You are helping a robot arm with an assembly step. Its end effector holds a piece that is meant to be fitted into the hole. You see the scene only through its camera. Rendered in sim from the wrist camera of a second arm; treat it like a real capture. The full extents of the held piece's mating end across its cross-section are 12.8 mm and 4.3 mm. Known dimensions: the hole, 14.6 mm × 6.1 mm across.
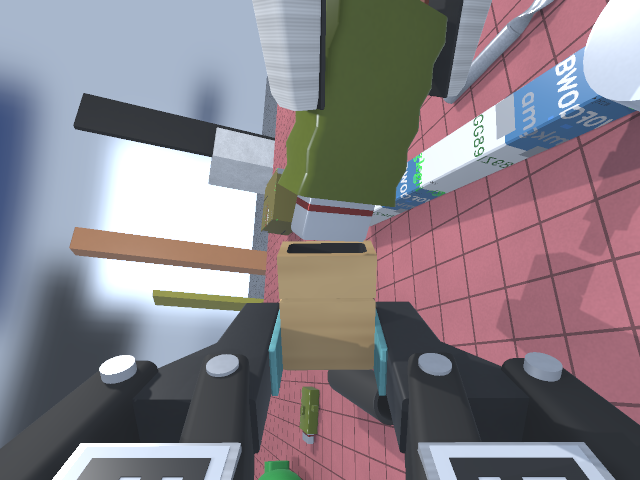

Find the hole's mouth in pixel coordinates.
(326, 248)
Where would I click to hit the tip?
(328, 236)
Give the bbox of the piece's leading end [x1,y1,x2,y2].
[291, 230, 363, 241]
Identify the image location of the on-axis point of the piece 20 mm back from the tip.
(360, 113)
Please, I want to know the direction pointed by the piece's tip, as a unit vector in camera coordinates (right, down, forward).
[-0.23, 0.93, 0.29]
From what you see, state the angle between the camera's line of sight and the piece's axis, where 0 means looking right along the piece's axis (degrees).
74.0
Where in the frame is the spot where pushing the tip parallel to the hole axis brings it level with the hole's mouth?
(328, 258)
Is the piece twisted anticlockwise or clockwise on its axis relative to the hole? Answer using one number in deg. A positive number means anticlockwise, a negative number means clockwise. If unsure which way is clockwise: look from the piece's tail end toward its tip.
32.6
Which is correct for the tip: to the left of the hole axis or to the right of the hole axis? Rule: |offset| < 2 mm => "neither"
neither
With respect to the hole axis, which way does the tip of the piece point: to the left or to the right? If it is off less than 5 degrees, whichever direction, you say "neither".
left
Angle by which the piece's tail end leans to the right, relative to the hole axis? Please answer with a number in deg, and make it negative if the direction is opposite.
14.3
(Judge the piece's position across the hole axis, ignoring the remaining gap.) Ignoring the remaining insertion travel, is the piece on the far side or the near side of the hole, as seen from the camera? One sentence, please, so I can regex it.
It is on the near side.
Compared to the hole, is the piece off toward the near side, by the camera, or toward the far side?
Toward the near side, 6.0 mm.
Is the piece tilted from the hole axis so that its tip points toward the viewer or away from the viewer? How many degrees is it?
0.4 degrees away
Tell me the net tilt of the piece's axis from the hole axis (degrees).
14.3
